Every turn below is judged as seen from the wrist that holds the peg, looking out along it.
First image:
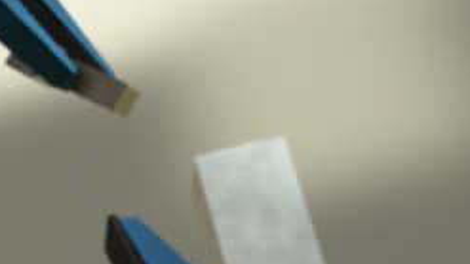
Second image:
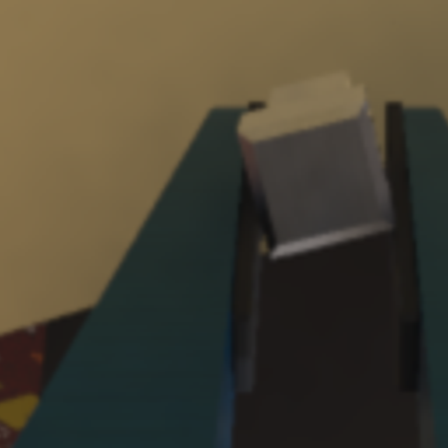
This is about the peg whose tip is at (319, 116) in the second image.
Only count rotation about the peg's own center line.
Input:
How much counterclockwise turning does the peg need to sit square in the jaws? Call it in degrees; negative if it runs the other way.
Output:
-14

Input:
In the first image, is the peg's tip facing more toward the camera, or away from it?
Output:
Toward

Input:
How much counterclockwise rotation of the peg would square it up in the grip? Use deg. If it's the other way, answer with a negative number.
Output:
-14
